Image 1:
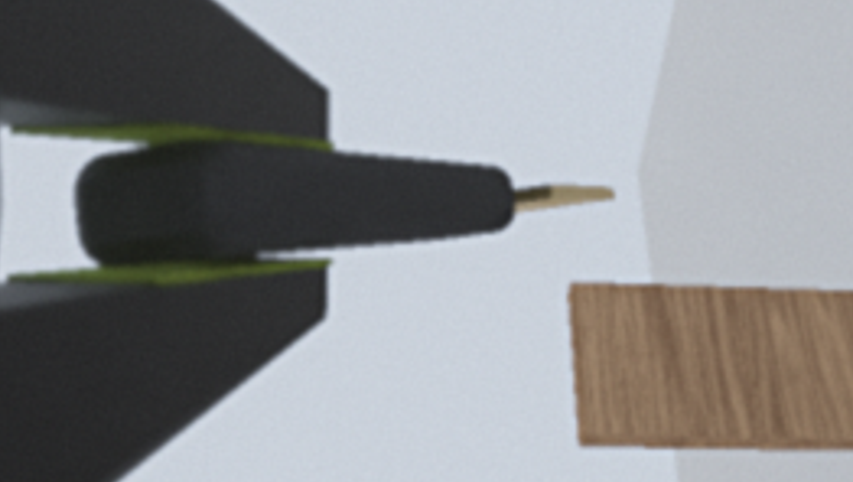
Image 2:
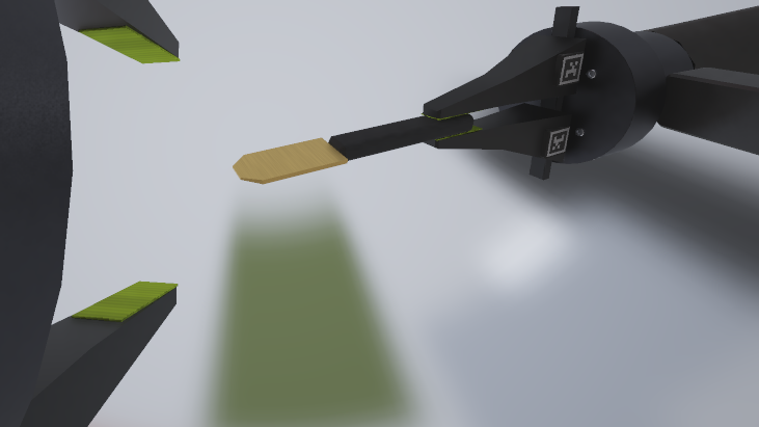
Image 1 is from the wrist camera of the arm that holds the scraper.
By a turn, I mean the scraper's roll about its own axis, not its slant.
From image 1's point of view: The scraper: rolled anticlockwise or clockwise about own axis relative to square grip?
Anticlockwise

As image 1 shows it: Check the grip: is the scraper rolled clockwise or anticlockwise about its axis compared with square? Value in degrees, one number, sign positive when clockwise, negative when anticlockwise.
-8

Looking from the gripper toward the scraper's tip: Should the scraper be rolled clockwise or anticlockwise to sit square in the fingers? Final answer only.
Clockwise
